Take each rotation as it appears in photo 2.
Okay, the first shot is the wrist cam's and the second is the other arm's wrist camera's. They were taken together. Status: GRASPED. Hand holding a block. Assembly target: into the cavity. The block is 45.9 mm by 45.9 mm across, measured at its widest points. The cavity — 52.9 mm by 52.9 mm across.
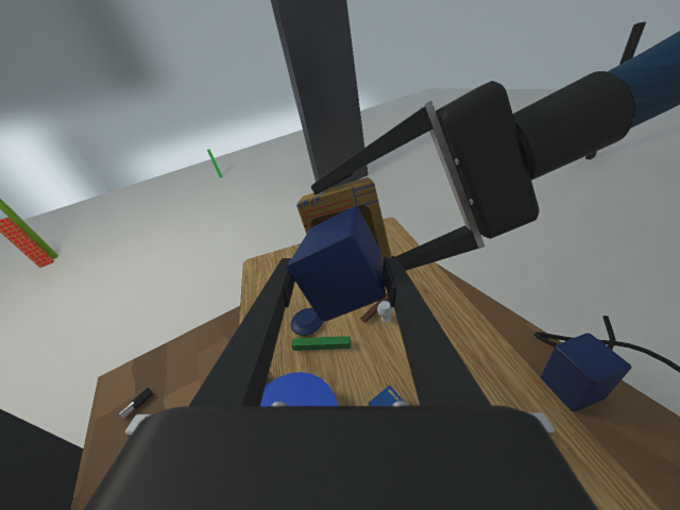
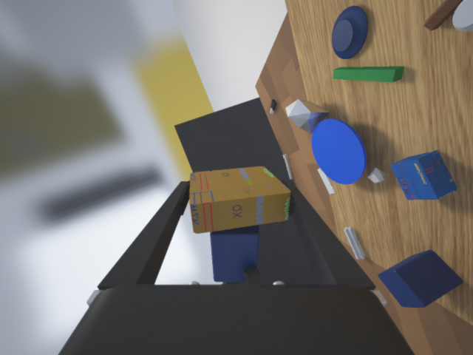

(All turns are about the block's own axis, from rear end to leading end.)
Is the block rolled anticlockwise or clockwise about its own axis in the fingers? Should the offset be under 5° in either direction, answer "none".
clockwise
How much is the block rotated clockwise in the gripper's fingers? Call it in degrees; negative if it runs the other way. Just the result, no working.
28
